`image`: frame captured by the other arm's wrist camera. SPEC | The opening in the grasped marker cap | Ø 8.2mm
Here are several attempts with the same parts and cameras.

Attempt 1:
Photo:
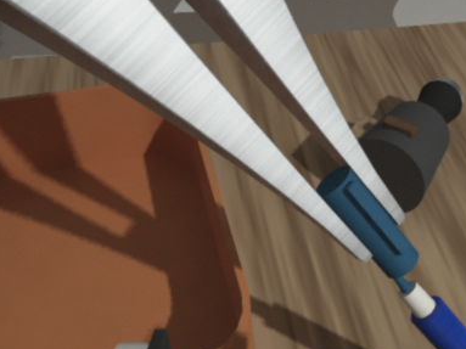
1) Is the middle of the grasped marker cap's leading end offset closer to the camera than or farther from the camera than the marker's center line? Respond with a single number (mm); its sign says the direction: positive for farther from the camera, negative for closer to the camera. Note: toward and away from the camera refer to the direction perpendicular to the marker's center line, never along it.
+0.8
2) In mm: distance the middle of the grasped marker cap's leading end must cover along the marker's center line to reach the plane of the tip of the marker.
0.4 mm

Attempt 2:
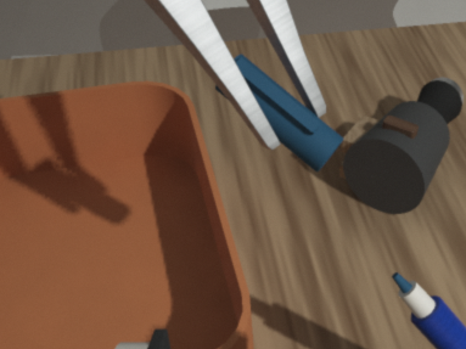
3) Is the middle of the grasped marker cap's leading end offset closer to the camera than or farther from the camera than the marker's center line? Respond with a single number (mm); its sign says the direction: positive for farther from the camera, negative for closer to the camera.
+1.9
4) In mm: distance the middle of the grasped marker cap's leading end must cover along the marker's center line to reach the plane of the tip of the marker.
36.6 mm

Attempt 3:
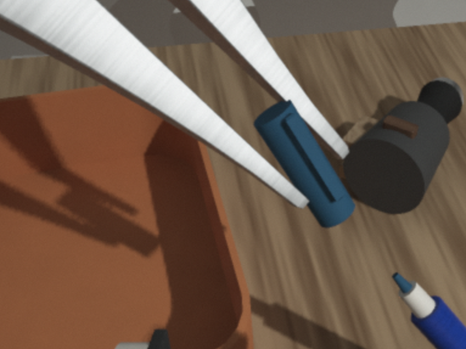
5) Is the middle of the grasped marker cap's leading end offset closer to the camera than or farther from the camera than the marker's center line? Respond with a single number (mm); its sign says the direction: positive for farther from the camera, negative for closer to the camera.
+3.6
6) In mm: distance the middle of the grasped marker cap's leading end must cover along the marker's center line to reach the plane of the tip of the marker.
22.8 mm

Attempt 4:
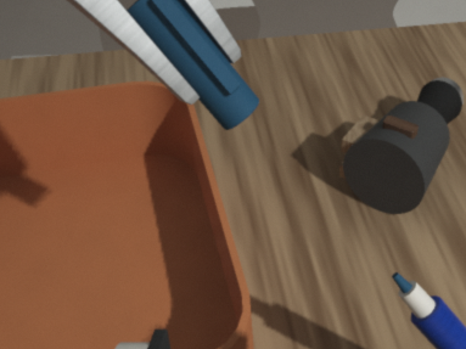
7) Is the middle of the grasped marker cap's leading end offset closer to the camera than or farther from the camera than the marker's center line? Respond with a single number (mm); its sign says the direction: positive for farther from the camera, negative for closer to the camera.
-0.6
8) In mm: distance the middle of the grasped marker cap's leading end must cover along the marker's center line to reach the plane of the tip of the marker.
58.9 mm

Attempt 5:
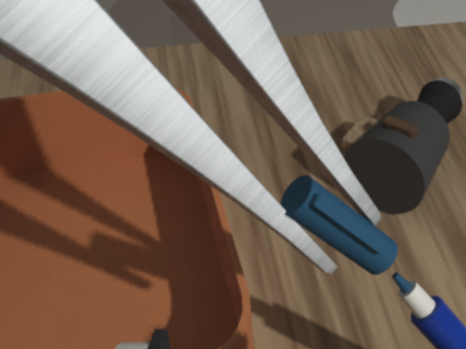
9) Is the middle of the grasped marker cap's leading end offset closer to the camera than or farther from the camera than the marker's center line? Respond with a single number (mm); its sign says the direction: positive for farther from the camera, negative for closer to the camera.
-2.9
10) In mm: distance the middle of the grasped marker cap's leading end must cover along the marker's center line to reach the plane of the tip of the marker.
8.1 mm

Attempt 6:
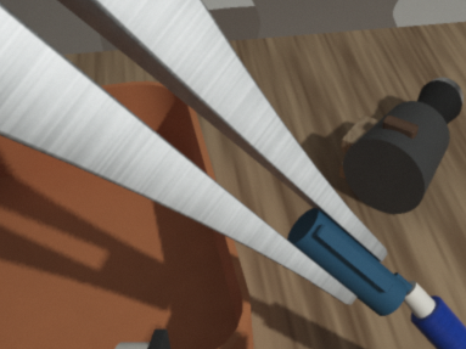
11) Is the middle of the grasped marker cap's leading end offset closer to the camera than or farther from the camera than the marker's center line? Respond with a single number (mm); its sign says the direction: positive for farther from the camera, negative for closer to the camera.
-9.9
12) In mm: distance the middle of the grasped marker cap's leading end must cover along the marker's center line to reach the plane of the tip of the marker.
0.8 mm

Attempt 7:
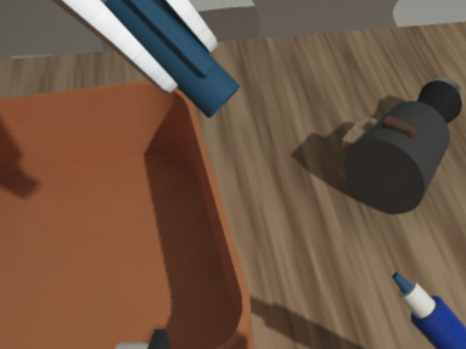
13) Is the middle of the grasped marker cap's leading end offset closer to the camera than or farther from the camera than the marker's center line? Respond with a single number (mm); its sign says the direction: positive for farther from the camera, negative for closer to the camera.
+2.6
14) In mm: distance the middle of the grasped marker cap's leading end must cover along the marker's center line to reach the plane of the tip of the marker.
63.2 mm

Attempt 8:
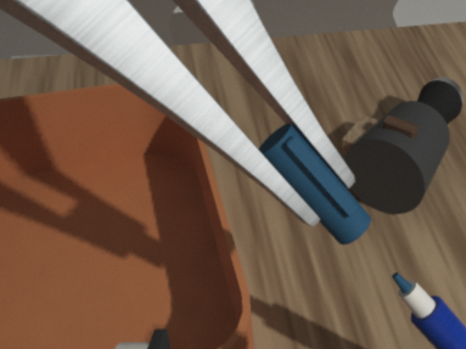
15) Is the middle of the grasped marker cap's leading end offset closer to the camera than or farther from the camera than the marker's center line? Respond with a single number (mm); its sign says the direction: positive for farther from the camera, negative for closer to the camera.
0.0
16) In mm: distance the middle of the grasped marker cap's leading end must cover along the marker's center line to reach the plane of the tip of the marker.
17.8 mm
